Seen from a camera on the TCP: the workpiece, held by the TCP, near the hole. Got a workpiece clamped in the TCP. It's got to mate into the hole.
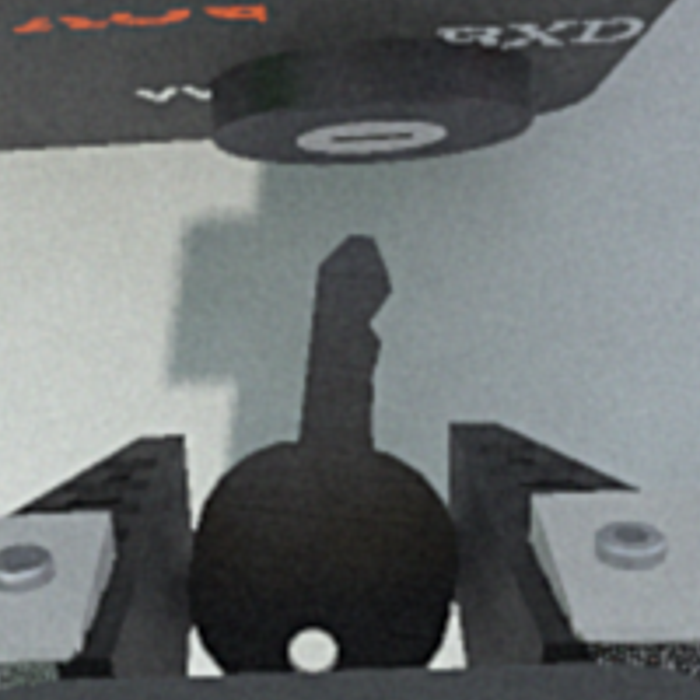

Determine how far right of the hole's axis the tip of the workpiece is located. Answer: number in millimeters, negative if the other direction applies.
-1.2

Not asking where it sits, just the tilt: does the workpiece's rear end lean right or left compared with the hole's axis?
Left

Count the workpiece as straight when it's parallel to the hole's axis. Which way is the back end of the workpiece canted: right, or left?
It's canted left.

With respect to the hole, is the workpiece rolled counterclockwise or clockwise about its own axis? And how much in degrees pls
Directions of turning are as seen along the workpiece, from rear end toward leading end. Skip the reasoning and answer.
0°
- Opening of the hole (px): [371, 137]
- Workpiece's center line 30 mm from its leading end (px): [321, 577]
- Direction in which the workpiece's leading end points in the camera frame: [0.11, -0.99, -0.06]
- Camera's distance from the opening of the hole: 12.6 cm
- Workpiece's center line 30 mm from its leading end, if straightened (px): [374, 579]
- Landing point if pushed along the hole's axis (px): [357, 138]
